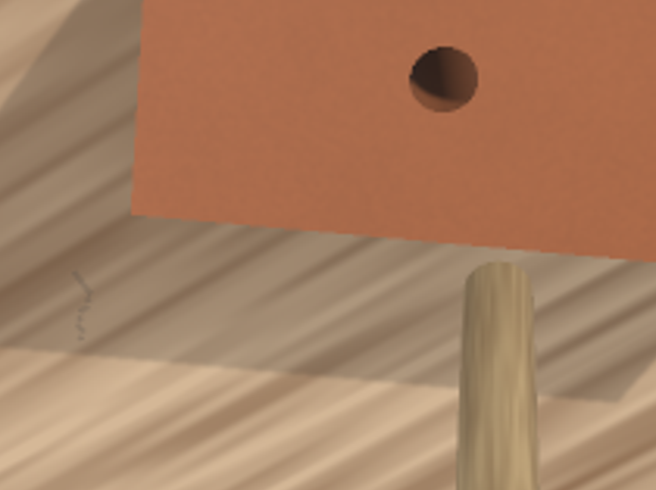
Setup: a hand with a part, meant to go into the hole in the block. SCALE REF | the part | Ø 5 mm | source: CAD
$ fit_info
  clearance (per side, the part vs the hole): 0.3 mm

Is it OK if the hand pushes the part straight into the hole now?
No. Swing the part's rear end 5 degrees right, pivoting on its tip. Shift the part 1 mm left and 8 mm closer to the camera. Then push it straight in.
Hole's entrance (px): [443, 79]
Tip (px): [498, 290]
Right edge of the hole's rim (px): [477, 73]
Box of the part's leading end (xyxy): [463, 259, 533, 321]
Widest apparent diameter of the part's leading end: 70 px
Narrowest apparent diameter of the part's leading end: 62 px
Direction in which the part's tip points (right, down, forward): [0.11, -0.50, 0.86]
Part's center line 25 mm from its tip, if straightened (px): [531, 464]
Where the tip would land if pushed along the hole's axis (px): [473, 162]
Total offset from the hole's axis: 8 mm
